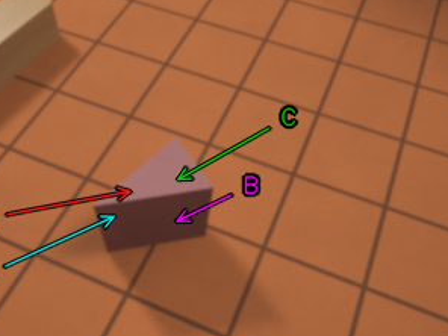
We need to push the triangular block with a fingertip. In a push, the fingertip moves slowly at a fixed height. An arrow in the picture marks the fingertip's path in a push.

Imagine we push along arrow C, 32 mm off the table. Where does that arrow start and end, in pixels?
From [269, 128] to [178, 179]

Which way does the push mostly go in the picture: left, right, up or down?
left

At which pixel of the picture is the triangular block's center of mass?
[162, 203]

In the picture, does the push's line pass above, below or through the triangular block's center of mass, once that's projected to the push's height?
Through it

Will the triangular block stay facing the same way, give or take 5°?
Yes
